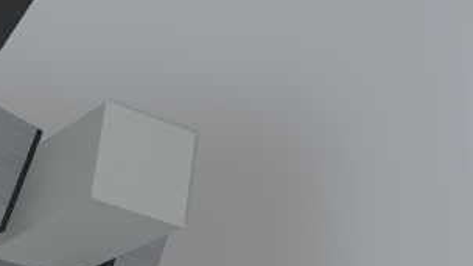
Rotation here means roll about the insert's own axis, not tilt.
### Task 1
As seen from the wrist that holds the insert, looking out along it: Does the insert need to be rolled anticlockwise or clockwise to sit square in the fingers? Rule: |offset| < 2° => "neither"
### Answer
anticlockwise
